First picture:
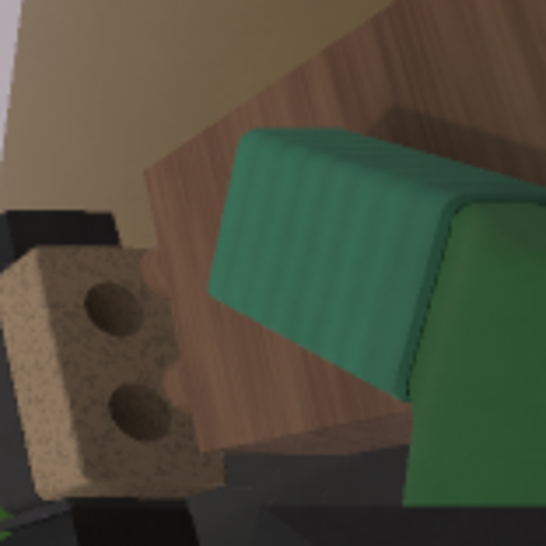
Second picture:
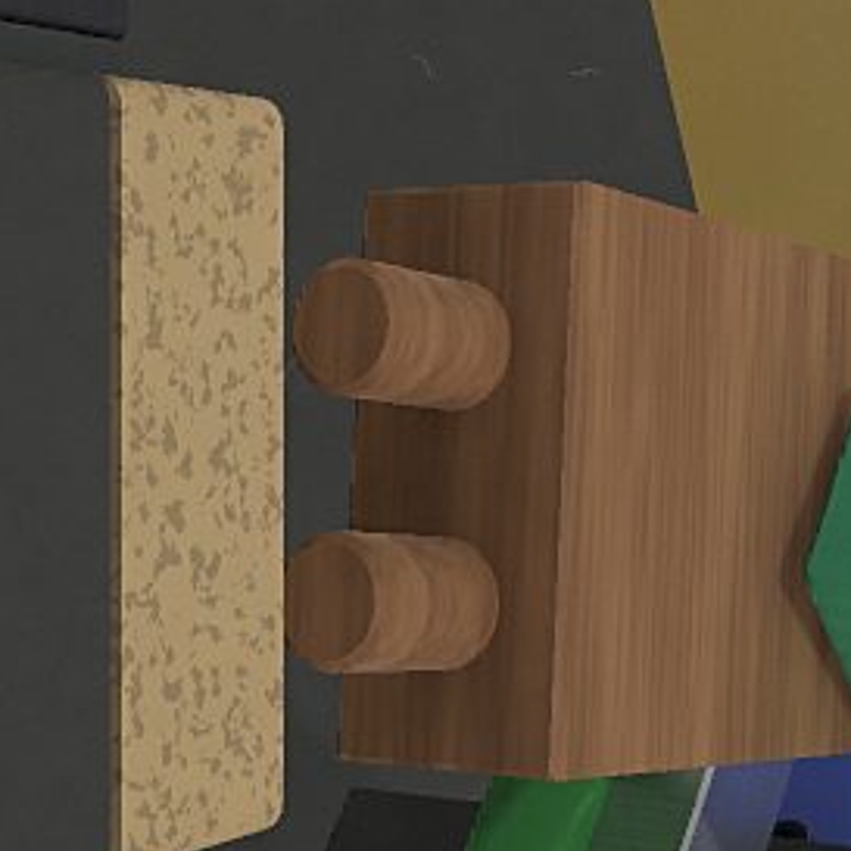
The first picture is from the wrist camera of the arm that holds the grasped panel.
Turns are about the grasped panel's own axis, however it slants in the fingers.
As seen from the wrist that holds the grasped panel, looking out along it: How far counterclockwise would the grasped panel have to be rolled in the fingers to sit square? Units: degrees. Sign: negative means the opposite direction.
1

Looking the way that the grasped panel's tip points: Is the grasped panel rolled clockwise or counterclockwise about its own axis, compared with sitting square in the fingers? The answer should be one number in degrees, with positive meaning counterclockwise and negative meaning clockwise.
-1

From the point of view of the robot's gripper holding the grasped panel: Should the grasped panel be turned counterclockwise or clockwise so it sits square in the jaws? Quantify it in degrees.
counterclockwise, 1°

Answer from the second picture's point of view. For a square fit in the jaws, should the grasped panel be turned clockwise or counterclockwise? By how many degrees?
clockwise, 1°
